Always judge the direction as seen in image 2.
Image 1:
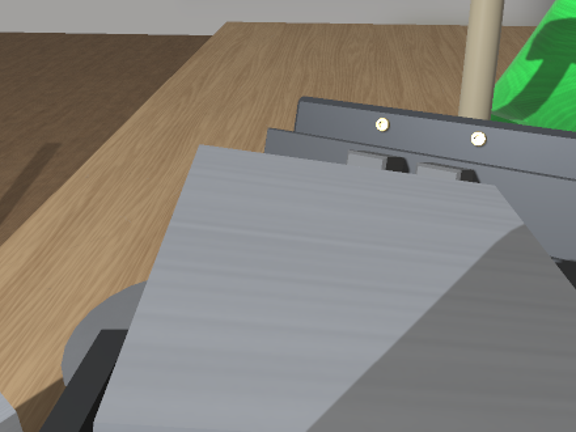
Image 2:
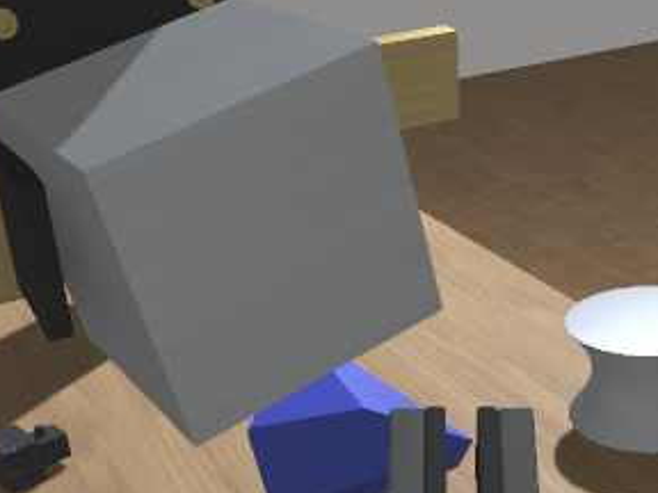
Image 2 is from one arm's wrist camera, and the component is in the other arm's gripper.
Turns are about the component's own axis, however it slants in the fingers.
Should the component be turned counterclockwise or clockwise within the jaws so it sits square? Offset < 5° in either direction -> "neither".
clockwise
